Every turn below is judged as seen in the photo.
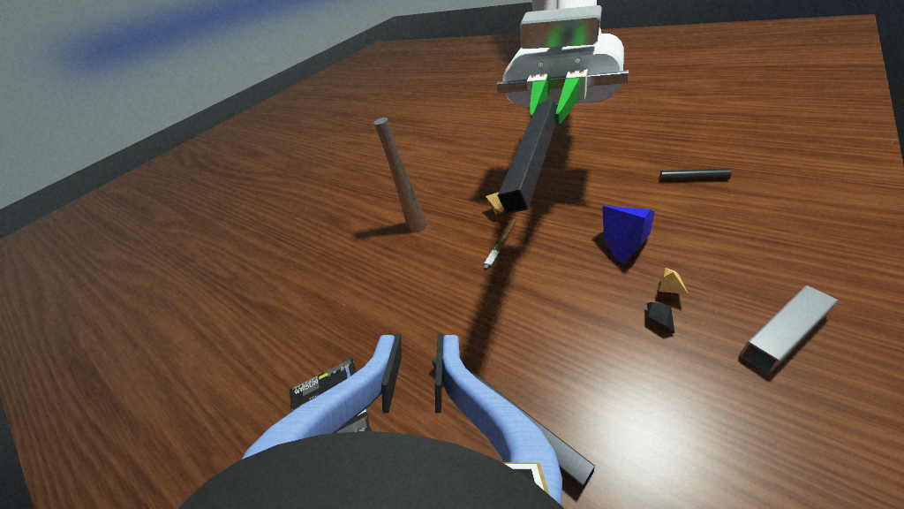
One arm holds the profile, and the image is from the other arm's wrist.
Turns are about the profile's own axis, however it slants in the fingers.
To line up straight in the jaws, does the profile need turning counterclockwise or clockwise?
Clockwise
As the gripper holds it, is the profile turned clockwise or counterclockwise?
Counterclockwise
